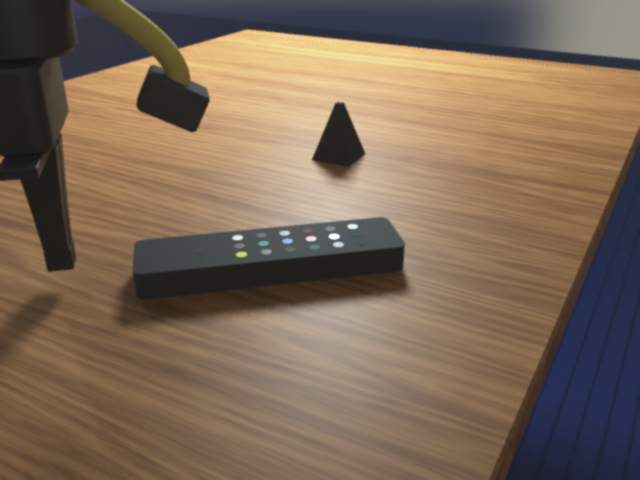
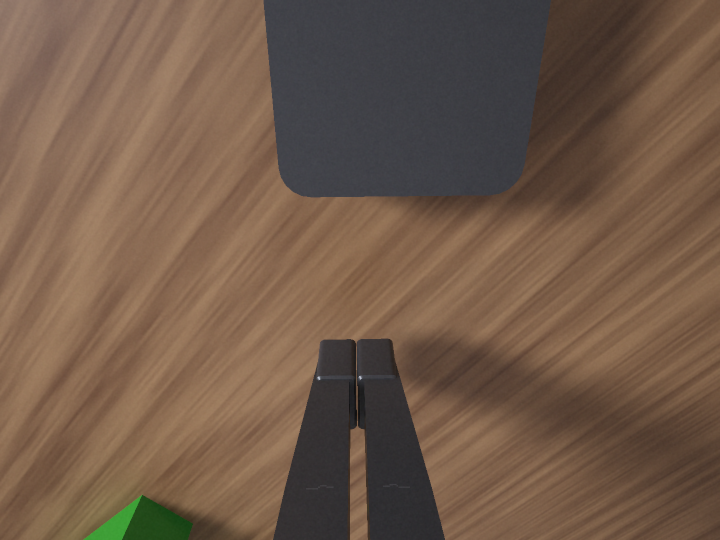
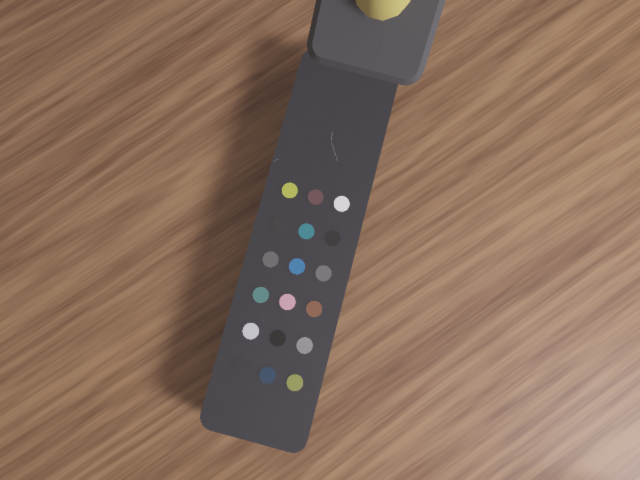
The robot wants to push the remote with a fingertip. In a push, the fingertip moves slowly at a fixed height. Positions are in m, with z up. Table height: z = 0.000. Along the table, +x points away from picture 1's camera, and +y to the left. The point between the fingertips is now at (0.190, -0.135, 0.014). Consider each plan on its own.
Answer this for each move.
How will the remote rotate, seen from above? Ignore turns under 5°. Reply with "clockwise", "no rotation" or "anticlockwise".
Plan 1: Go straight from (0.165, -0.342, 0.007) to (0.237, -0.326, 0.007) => anticlockwise
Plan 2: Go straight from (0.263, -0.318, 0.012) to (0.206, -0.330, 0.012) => clockwise
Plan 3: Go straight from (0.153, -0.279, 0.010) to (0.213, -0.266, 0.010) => no rotation
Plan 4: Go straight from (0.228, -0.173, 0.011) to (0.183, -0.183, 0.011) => anticlockwise
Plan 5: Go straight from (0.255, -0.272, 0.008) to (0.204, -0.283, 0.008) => clockwise
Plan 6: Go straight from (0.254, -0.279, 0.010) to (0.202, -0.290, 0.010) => clockwise
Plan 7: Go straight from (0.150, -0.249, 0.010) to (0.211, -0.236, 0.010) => clockwise
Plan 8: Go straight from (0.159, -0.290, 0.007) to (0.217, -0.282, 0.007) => anticlockwise
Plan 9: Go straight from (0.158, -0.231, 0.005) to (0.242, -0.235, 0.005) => clockwise
